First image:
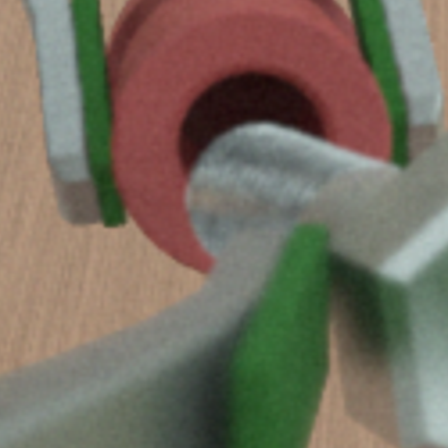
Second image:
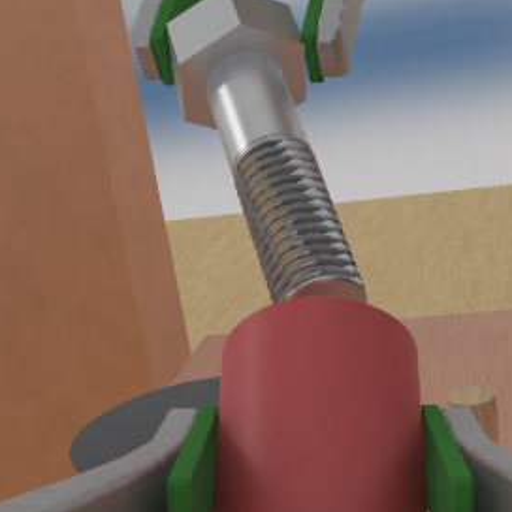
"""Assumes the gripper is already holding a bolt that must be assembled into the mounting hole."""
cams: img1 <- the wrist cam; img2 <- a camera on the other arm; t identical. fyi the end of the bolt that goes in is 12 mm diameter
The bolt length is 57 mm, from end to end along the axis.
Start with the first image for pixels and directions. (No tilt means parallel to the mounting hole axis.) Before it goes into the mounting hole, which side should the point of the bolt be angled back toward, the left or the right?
It should be angled back toward the right.
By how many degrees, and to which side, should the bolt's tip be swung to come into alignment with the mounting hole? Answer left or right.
15 degrees, right
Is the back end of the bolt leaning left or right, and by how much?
Right, 15°
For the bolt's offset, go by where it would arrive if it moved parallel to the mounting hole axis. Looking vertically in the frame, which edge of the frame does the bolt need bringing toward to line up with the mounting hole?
The top edge
